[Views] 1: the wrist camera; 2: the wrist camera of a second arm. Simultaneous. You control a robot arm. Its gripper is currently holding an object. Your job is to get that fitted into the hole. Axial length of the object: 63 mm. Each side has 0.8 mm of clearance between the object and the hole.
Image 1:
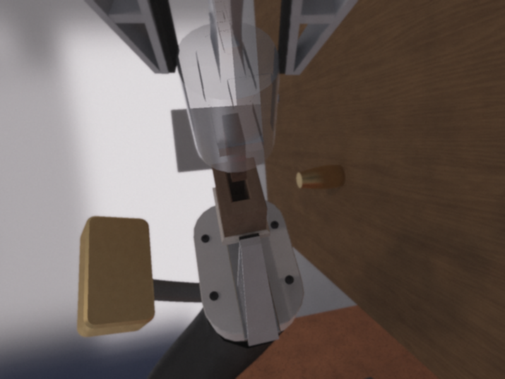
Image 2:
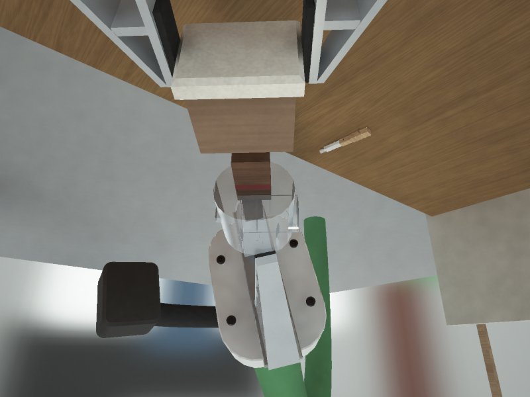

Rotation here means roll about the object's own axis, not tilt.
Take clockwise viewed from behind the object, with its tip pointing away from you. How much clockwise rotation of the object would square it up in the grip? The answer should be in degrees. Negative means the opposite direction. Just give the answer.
13
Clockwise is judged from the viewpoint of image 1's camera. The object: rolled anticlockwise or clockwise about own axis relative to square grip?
anticlockwise
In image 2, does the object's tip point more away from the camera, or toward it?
toward
